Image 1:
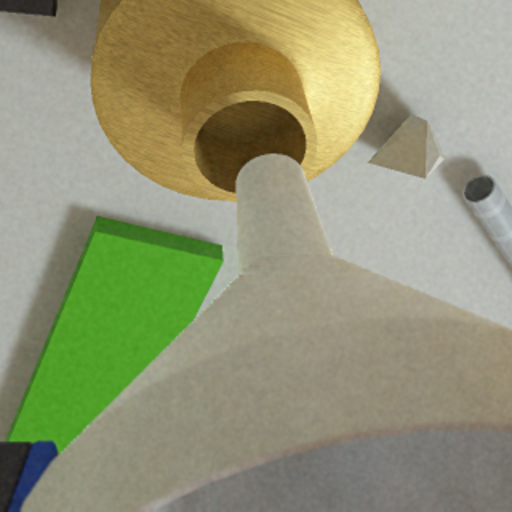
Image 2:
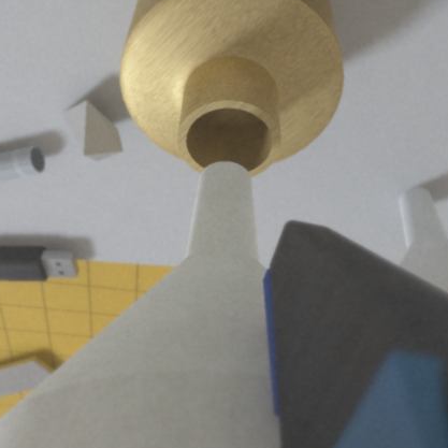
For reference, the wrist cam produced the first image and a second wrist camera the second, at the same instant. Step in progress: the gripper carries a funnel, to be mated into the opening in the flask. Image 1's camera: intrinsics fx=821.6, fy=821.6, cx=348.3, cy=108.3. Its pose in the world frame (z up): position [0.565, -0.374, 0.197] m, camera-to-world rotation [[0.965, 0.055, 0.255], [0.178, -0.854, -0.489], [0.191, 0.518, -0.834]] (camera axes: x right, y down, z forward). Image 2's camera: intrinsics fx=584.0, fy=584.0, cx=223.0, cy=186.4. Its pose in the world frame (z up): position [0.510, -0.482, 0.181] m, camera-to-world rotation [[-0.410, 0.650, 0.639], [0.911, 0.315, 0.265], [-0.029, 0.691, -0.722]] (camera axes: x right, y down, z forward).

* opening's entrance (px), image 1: (250, 149)
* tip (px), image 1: (270, 182)
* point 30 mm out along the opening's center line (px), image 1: (271, 271)
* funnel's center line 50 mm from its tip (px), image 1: (322, 458)
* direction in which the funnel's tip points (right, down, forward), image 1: [-0.19, -0.52, 0.83]
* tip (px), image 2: (225, 181)
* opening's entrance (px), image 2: (229, 143)
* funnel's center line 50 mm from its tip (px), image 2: (216, 414)
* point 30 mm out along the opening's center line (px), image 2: (225, 249)
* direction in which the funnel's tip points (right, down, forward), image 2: [0.03, -0.69, 0.72]
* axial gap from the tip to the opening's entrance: 10 mm
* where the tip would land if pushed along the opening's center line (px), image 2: (226, 150)
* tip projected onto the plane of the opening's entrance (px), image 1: (264, 147)
